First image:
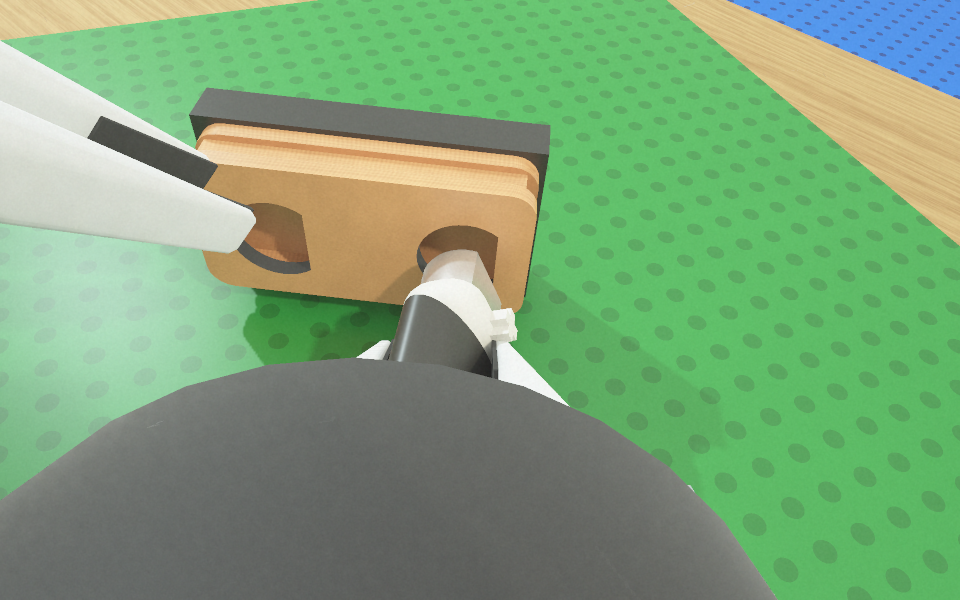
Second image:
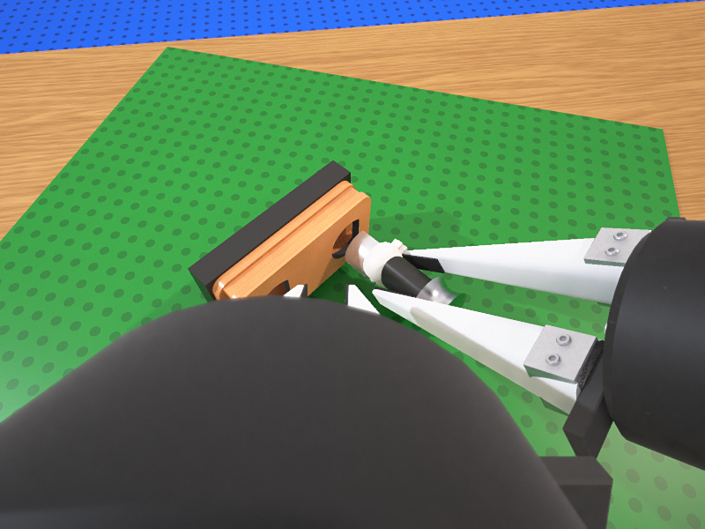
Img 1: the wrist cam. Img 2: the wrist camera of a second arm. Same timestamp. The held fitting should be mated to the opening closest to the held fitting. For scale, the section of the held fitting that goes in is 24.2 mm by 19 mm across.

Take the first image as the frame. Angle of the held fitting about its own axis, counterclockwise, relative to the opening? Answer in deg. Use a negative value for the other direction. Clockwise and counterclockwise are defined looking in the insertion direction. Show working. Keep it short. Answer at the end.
Across its leading end, its midline runs from (437, 285) to (497, 275)
Matched to the opening, that would run from (434, 276) to (499, 284)
So it's rolled about 24° counterclockwise
Final answer: 24
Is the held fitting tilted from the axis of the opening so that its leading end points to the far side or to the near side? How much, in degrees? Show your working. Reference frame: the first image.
If it were straight, the held fitting would be seen about 47° from end-on
It's seen about 46° from end-on
Its back end leans 47 - 46 = 1° to the near side, so its leading end points to the far side
Final answer: 1° to the far side
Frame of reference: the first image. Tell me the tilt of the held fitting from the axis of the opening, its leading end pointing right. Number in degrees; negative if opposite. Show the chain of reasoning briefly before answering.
Leading end at (466, 280)
20 mm back along its center line: (456, 335)
If it were straight, that would be at (458, 336)
The difference has a component of 2.3 px left
At about 3.9 px/mm, that's 2.3 / 3.9 = 0.6 mm
Its back end leans asin(0.6 / 20) = 2° that way, so its leading end points right
Final answer: 2
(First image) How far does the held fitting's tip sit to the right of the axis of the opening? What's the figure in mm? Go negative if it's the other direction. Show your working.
Leading end at (466, 280), opening at (464, 261)
Gap along the axis ≈ 7.0 mm
Pushed straight in, it lands at (469, 262)
Its miss has a component of 4.7 px right
Scale that way ≈ 3.55 px/mm
Offset = 4.7 / 3.55 = 1.3 mm
Final answer: 1.3
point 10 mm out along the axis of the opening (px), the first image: (460, 287)
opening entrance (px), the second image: (348, 239)
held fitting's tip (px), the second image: (359, 244)
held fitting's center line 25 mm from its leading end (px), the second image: (392, 271)
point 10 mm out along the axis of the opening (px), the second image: (361, 249)
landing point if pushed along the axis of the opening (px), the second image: (350, 238)
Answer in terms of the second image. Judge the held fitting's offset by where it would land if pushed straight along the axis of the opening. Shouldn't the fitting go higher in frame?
No
